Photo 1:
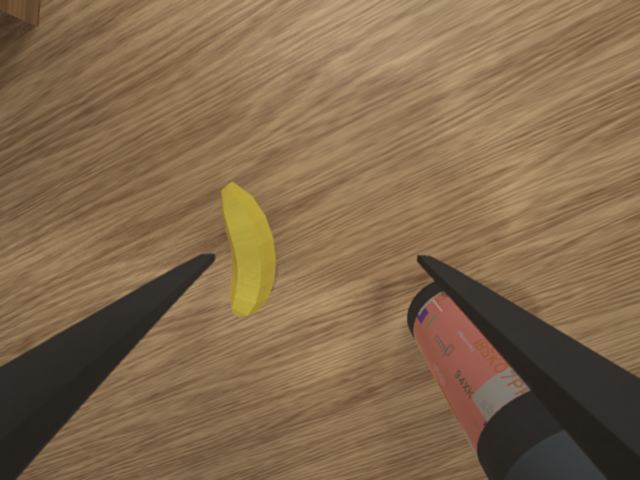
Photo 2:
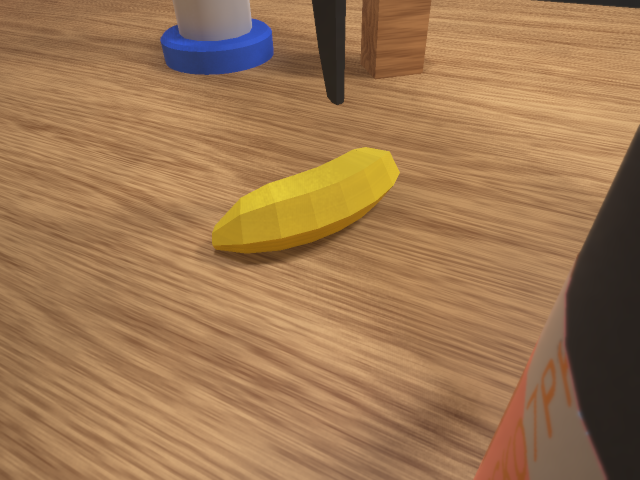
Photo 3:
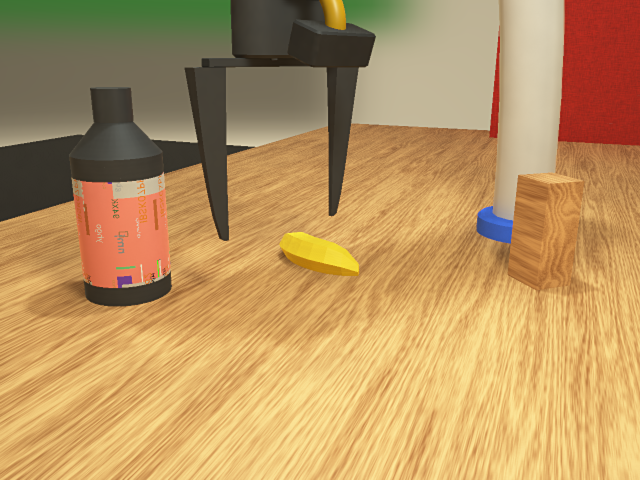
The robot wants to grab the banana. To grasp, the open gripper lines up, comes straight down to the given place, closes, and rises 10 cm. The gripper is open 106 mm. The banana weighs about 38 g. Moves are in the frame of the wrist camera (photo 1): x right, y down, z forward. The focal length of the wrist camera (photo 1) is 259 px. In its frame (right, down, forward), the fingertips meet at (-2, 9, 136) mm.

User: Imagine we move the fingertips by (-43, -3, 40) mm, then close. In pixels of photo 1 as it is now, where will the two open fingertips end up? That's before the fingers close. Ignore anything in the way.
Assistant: (175, 247) and (332, 248)

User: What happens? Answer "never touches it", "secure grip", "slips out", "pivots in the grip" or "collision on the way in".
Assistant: secure grip

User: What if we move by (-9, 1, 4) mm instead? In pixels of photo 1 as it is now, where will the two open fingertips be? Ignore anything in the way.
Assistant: (201, 257) and (398, 258)

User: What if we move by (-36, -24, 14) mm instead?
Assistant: (163, 213) and (346, 214)
